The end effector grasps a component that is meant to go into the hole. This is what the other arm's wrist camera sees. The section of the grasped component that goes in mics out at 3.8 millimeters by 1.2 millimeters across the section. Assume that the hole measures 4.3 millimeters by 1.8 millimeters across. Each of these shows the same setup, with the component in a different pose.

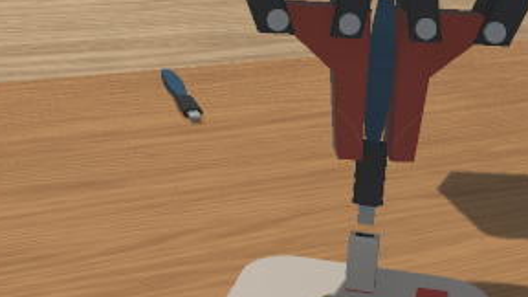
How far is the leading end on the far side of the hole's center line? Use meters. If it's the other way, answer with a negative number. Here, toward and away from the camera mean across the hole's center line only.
0.0000

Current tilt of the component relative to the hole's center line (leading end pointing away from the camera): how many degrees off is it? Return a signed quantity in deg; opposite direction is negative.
0
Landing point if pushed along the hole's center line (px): x=364, y=235

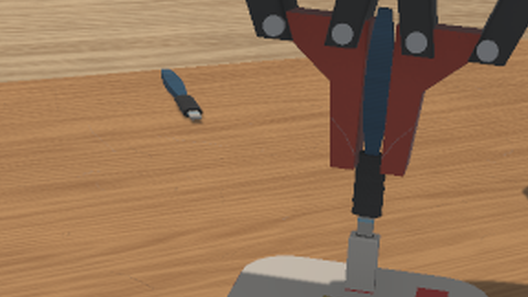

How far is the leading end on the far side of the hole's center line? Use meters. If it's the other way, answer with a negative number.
0.0000

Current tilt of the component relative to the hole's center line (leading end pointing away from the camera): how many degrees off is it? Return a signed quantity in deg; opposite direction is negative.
0
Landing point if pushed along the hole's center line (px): x=364, y=235

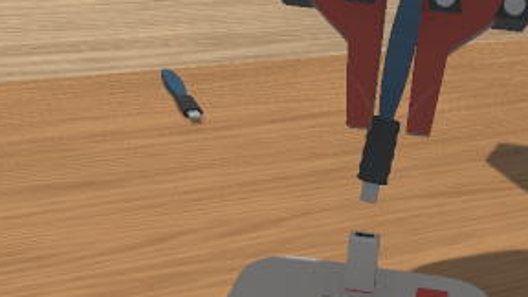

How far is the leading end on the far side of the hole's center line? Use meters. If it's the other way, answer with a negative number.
-0.0002

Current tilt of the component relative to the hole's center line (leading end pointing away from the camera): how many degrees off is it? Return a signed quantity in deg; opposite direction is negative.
-2
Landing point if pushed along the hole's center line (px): x=364, y=235

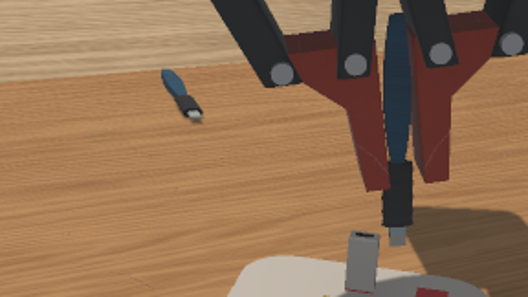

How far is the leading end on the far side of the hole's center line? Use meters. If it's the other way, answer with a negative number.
-0.0041

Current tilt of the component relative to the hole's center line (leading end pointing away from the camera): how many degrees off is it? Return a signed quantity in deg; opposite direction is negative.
0
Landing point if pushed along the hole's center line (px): x=397, y=246

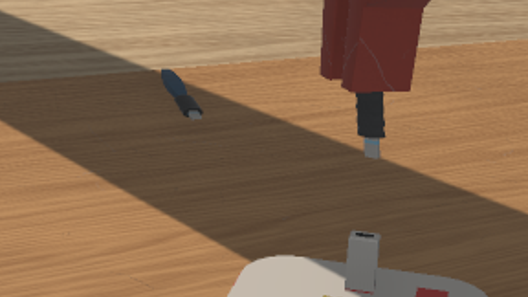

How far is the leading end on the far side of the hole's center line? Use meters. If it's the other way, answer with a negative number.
0.0036

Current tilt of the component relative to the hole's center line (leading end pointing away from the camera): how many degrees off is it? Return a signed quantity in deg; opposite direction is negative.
-1
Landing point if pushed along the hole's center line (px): x=365, y=228

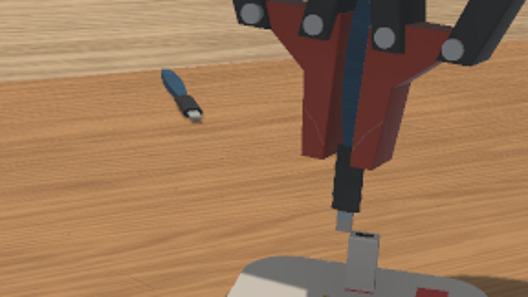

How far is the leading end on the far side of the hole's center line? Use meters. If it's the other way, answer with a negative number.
0.0006

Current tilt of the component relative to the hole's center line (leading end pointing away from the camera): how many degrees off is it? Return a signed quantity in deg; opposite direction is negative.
-7
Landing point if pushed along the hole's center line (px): x=343, y=232

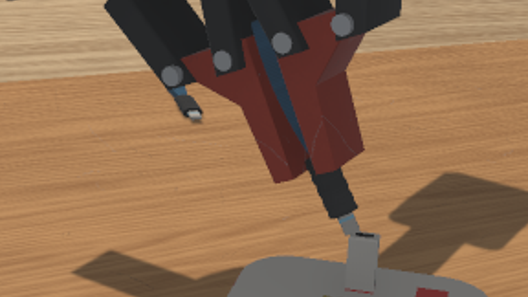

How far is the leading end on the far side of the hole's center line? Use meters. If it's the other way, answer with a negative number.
-0.0011

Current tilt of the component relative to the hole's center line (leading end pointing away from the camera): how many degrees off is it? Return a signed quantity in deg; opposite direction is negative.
-1
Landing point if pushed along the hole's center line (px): x=352, y=236

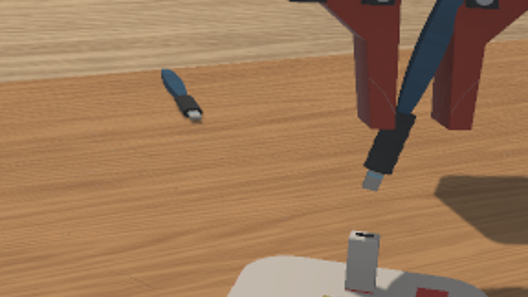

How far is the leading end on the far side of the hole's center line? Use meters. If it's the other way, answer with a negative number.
0.0001

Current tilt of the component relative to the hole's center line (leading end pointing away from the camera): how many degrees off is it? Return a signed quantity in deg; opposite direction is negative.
1
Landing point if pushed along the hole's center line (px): x=365, y=235
